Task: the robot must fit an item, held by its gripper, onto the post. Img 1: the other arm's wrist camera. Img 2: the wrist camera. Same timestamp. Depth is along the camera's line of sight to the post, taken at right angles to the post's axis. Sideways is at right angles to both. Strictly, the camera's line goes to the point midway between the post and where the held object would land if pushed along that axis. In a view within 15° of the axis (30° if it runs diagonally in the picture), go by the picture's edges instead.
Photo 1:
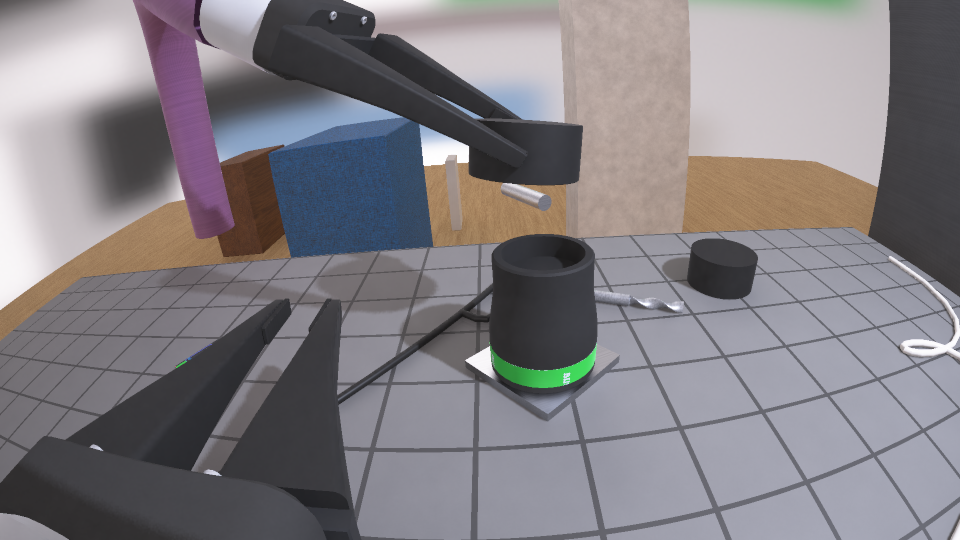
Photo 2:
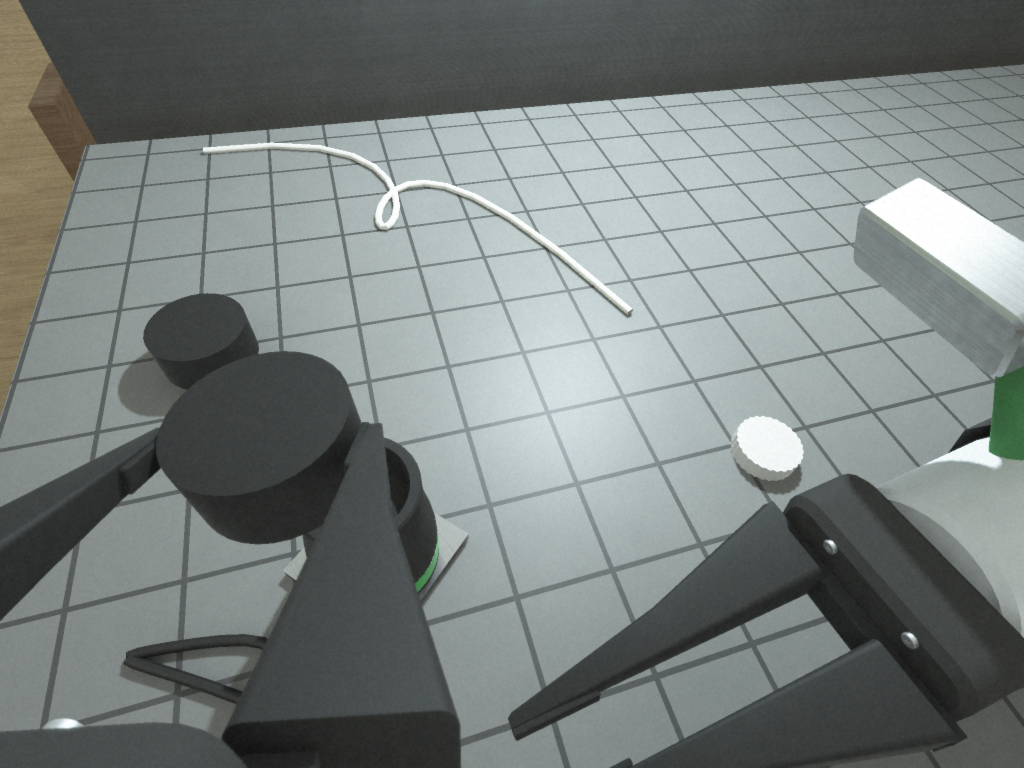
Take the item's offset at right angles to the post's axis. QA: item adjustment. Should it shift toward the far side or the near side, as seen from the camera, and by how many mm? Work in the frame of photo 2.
Far side, 2 mm

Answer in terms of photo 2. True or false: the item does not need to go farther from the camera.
False

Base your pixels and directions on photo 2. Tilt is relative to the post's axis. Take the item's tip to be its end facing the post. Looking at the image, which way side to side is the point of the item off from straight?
Right

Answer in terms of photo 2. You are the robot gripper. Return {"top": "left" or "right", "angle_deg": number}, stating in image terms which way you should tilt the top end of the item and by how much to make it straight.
{"top": "right", "angle_deg": 2}

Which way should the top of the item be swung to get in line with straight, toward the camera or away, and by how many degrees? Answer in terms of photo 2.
Toward the camera, 7°

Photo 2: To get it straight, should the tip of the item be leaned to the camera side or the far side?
Lean it 7° to the far side.

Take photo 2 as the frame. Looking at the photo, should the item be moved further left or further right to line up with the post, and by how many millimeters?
Further right, 20 mm

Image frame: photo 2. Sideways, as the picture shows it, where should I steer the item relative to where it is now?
Further right
